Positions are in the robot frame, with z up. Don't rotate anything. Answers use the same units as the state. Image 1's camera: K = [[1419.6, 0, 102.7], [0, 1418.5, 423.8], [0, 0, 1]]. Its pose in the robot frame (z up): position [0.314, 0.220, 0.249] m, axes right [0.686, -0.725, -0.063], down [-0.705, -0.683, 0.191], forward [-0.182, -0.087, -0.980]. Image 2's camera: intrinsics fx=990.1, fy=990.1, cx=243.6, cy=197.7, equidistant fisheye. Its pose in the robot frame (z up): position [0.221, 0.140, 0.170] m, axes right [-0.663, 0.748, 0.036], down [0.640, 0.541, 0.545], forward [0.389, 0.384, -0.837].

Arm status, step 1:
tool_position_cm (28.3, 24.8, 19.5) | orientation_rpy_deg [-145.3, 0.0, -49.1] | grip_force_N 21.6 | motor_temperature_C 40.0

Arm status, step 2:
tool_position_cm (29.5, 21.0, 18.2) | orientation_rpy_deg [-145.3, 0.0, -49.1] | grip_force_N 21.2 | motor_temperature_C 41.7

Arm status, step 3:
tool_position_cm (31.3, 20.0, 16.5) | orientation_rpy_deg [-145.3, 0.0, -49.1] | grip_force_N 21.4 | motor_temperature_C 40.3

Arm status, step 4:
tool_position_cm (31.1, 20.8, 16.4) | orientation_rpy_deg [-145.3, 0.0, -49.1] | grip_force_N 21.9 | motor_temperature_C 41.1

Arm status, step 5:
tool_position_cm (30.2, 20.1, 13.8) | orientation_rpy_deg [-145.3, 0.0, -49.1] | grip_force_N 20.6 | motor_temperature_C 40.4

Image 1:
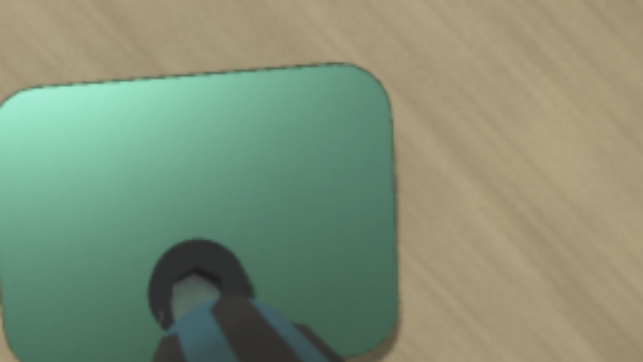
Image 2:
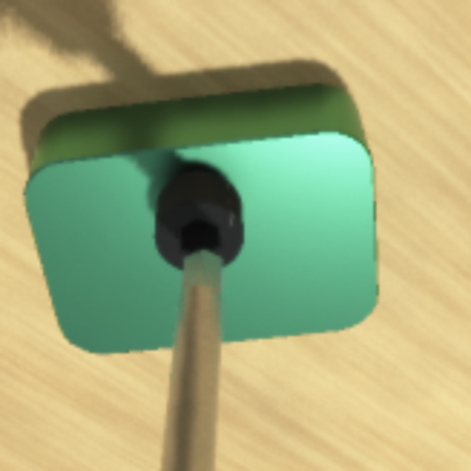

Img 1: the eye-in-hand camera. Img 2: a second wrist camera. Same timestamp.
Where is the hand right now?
(30.2, 20.1, 13.8)
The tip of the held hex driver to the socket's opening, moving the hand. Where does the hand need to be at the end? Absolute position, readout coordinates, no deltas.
(30.2, 20.0, 13.1)
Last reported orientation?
[-145.3, 0.0, -49.1]
